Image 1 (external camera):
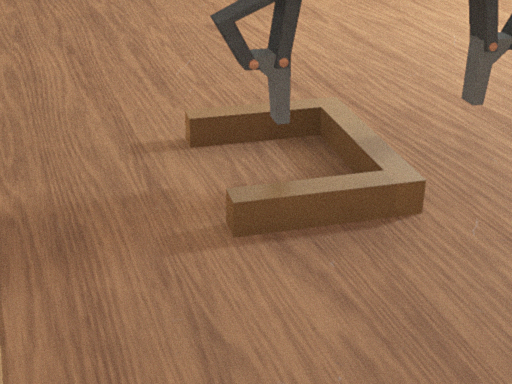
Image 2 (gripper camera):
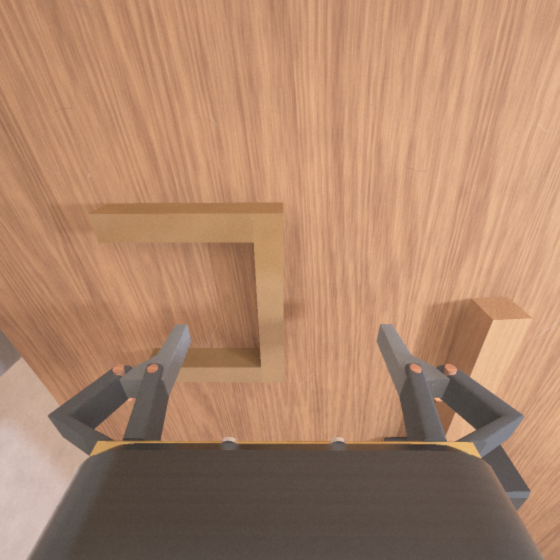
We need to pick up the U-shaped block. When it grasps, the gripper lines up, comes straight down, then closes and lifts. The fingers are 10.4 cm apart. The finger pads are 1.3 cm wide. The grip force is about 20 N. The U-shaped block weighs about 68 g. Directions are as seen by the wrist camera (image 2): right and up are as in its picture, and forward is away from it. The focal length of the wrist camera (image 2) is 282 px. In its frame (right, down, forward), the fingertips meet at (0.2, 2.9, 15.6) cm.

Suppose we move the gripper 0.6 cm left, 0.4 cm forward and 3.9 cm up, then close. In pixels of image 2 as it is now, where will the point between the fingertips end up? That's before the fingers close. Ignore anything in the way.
(272, 263)

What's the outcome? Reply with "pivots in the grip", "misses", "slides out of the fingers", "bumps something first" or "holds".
holds
